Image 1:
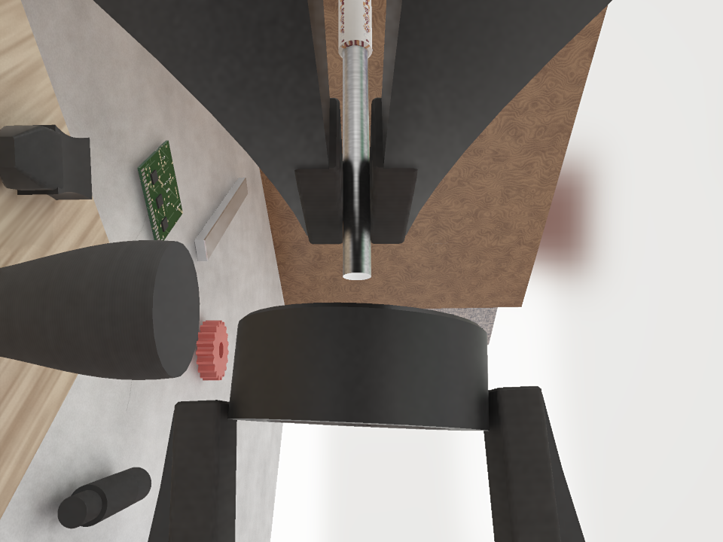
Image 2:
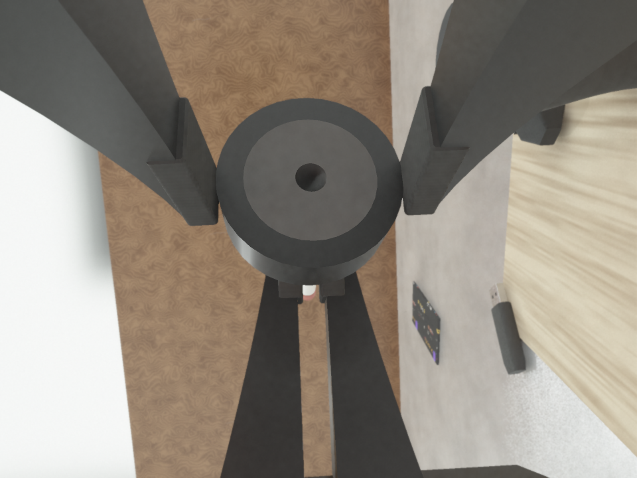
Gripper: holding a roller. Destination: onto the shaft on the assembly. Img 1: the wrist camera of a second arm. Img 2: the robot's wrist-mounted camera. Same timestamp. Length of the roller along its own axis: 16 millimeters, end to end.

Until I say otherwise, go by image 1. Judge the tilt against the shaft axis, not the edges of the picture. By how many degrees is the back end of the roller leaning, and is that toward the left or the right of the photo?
3°, toward the left.

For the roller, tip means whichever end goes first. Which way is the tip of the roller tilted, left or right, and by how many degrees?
Right, 3 degrees

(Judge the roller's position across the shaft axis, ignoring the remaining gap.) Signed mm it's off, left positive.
-1 mm

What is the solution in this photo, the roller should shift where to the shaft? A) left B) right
A

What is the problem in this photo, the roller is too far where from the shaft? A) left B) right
B

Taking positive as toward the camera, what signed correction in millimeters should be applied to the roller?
-1 mm
